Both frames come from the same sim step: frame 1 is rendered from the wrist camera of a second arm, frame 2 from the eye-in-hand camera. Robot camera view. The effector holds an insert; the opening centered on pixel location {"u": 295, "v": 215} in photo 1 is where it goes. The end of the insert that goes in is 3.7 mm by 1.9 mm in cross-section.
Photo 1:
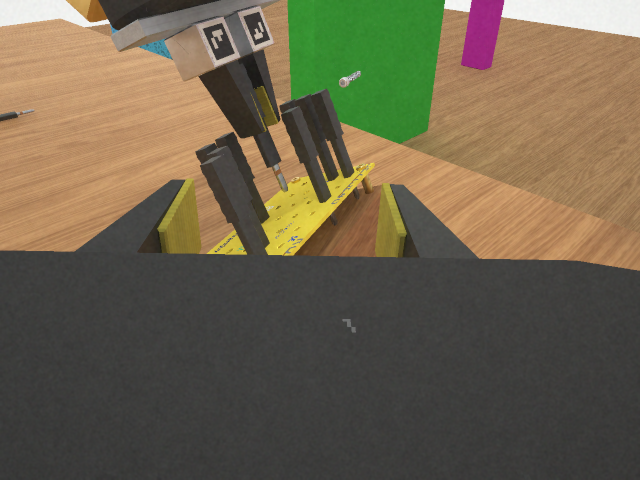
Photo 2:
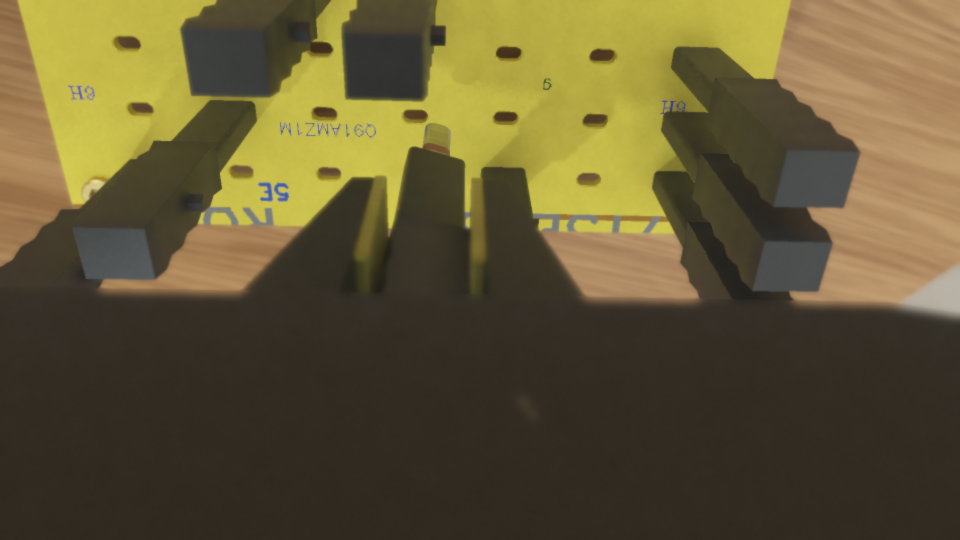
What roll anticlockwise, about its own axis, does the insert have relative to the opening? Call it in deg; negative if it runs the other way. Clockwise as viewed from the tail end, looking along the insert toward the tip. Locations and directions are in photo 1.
-15
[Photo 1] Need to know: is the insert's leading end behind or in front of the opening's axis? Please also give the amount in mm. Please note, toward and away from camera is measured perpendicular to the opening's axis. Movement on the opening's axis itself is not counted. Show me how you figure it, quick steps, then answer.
Photo 1: tip at [286, 191], opening at [295, 215]
Photo 2: tip at [438, 127], opening at [415, 116]
Let g be the gap along the axis, d the offset away from photo 1's camera, and s the offset to the right in photo 1
s ≈ 0.7 mm
In photo 1 it looks 12.4 mm out along the axis: 0.95 g + 0.32 d = 12.4
In photo 2 it looks 0.9 mm out along the axis: 0.33 g - 0.73 d + 0.6 s = 0.9
Solving: g = 11.5 mm, d = 4.6 mm
So: 4.6 mm behind
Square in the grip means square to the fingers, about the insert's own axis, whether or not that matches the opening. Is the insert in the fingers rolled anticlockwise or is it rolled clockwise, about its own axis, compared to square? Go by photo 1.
Clockwise
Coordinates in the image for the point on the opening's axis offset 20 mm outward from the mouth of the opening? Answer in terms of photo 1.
[278, 178]
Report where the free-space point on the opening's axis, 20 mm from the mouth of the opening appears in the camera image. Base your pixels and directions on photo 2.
[406, 165]
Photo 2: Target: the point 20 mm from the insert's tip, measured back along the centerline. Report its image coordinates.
[432, 184]
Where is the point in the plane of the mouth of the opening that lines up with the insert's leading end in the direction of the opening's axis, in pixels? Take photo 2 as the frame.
[440, 102]
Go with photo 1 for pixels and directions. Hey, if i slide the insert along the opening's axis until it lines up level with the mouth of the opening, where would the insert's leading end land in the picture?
[295, 212]
